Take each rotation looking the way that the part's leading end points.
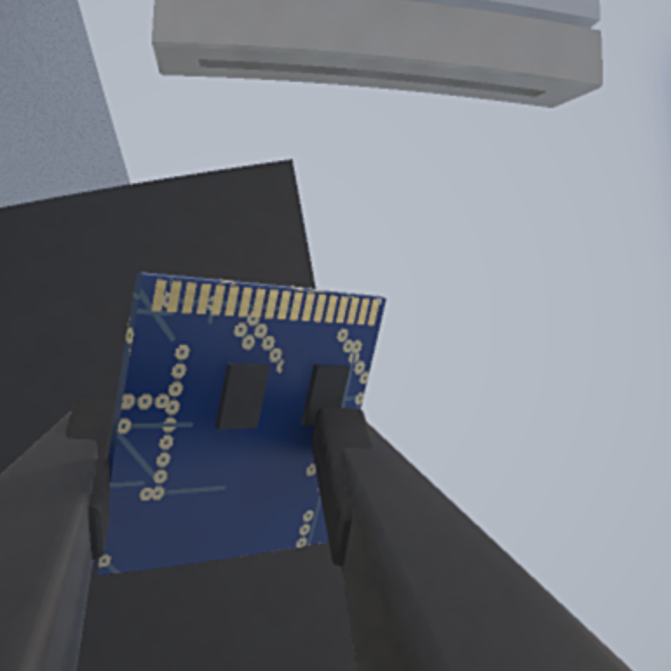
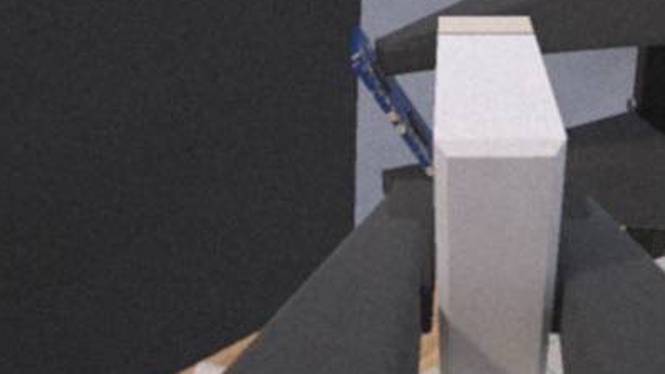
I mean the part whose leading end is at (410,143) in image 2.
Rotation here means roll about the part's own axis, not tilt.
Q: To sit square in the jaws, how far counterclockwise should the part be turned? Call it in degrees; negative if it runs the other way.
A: 31
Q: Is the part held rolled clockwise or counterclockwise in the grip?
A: clockwise
